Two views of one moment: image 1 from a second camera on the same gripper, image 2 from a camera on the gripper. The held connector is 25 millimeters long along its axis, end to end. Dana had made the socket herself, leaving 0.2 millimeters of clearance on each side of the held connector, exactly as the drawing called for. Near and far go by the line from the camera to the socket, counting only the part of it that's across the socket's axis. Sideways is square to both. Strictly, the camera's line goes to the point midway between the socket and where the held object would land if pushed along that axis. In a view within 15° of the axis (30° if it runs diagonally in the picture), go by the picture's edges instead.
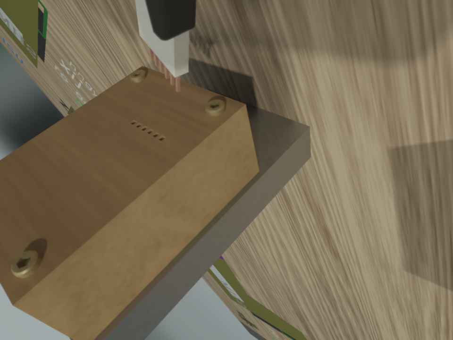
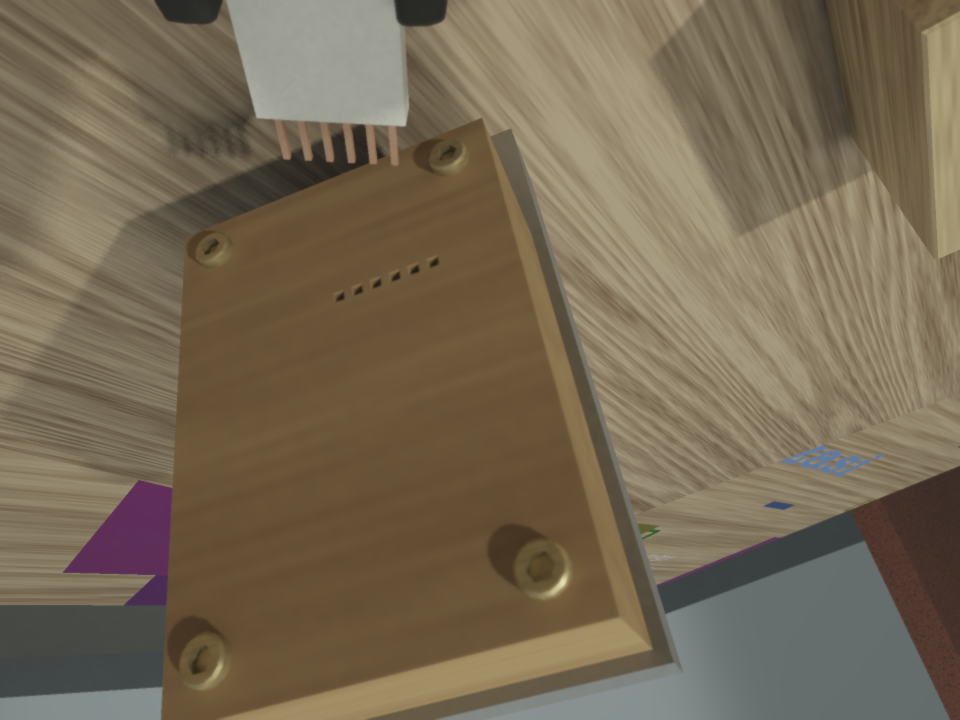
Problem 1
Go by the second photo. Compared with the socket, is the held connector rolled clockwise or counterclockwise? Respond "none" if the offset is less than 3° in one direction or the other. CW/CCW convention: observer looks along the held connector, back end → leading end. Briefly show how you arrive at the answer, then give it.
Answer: Across its leading end, its midline runs from [284, 157] to [398, 163]
Matched to the socket, that would run from [283, 165] to [398, 155]
So it's rolled about 12° clockwise
Answer: Clockwise

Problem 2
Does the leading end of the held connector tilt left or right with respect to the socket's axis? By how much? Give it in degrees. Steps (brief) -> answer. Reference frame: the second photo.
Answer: Leading end at [341, 160]
10 mm back along its center line: [329, 83]
If it were straight, that would be at [296, 95]
The difference has a component of 33.9 px right
At about 9.4 px/mm, that's 33.9 / 9.4 = 3.6 mm
Its back end leans asin(3.6 / 10) = 21° that way, so its leading end points left
Answer: Left, 21°

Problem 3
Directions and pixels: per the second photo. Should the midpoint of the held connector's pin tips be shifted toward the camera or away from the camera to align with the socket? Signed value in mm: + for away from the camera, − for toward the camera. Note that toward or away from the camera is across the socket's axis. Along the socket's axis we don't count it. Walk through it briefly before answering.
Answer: The second photo: leading end at [341, 160], socket at [385, 279]
The first photo: leading end at [164, 74], socket at [146, 129]
Let g be the gap along the axis, d the offset away from the second photo's camera, and s the offset to the right in the second photo
s ≈ 4.2 mm
In the second photo it looks 14.1 mm out along the axis: 0.68 g + 0.73 d - 0.03 s = 14.1
In the first photo it looks 10.1 mm across the axis (right is positive): 0.73 d + 0.68 s = 10.1
Solving: g = 10.3 mm, d = 9.9 mm
Answer: -9.9
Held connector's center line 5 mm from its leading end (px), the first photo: [163, 58]
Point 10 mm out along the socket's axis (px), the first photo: [131, 98]
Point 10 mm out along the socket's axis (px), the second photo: [346, 229]
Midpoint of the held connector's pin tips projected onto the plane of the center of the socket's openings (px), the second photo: [379, 214]
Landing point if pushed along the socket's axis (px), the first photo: [177, 107]

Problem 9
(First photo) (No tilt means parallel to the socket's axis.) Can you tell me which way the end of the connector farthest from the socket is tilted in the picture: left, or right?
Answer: Right
